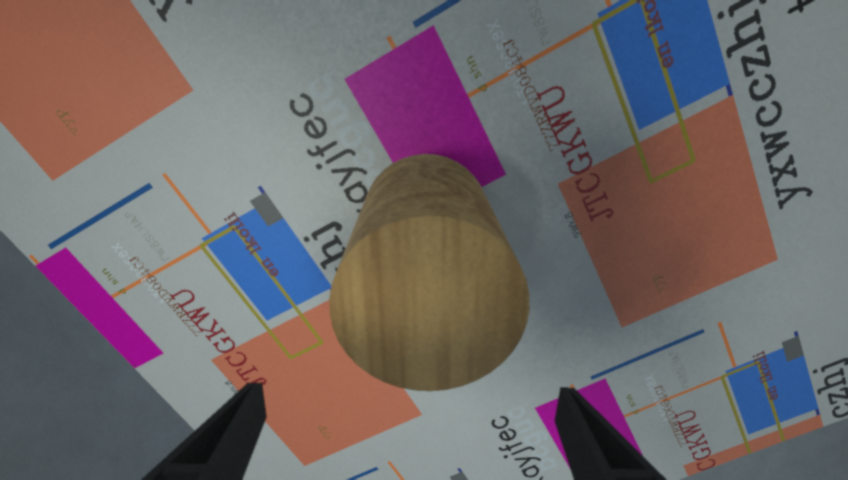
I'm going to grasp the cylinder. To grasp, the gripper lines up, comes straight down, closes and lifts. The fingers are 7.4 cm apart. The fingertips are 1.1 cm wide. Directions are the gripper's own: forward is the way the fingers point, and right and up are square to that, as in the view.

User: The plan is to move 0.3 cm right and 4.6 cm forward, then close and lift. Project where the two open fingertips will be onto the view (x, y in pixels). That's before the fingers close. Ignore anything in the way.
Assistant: (315, 308) and (527, 312)

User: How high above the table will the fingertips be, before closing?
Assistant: 5.3 cm

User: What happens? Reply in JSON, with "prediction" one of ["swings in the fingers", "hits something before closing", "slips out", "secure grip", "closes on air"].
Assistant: {"prediction": "secure grip"}

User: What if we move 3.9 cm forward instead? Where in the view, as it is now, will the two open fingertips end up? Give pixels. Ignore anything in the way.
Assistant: (302, 317) and (523, 321)

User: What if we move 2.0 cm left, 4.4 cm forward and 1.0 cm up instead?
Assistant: (243, 282) and (463, 287)

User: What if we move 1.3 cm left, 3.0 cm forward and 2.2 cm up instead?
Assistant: (245, 266) and (494, 272)

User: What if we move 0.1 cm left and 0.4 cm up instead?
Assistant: (257, 386) and (554, 391)

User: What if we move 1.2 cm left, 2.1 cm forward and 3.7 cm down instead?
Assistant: (262, 442) and (487, 445)

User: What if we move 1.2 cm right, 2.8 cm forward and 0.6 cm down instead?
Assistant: (332, 353) and (565, 357)
